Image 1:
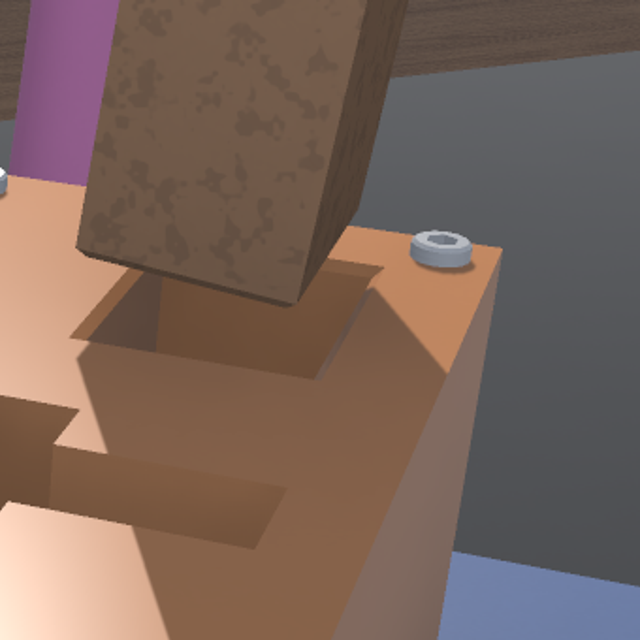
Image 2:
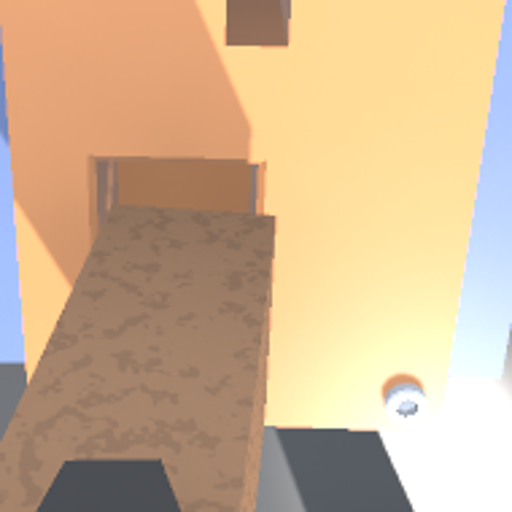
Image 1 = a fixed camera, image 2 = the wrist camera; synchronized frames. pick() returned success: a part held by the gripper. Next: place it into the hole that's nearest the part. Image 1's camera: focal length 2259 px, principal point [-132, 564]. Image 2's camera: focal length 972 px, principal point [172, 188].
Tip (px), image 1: [221, 236]
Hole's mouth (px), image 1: [233, 300]
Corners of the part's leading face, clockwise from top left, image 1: [163, 174], [345, 218], [286, 308], [86, 256]
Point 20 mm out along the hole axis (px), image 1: [256, 93]
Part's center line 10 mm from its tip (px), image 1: [242, 136]
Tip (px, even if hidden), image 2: [192, 305]
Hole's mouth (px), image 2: [175, 264]
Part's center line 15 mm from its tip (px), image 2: [176, 373]
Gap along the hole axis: 0.50 cm
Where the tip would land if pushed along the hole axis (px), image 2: [194, 285]
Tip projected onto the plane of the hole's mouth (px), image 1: [215, 286]
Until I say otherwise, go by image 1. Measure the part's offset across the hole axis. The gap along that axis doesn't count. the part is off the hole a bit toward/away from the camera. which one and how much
away, 3.6 mm
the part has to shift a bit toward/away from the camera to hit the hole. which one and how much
toward, 3.6 mm
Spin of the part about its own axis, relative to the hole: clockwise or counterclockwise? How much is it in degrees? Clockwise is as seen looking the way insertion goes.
0°
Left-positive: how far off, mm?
1.8 mm
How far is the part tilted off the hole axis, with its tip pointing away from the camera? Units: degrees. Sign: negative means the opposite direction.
1
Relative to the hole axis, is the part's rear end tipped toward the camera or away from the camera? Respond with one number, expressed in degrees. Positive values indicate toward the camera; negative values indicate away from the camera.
1
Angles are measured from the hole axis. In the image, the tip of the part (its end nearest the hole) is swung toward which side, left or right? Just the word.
left
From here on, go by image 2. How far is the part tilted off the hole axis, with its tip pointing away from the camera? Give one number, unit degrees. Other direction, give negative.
-1
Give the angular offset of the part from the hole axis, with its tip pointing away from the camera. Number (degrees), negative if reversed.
-1
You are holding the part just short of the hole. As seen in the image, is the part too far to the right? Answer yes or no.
Yes
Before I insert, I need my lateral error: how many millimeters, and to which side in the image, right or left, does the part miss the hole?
2.7 mm, right
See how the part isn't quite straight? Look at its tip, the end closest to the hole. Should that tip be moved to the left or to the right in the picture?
Left
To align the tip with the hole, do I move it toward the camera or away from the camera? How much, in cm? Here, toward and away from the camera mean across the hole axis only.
Toward, 0.30 cm
